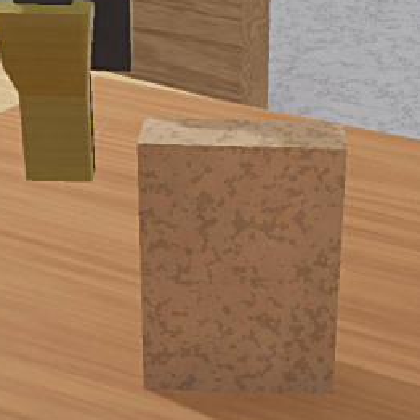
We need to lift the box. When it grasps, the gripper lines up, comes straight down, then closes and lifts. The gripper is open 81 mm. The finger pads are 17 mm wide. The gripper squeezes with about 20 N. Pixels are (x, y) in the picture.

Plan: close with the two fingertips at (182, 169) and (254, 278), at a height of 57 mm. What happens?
It's held firmly, and lifts cleanly.
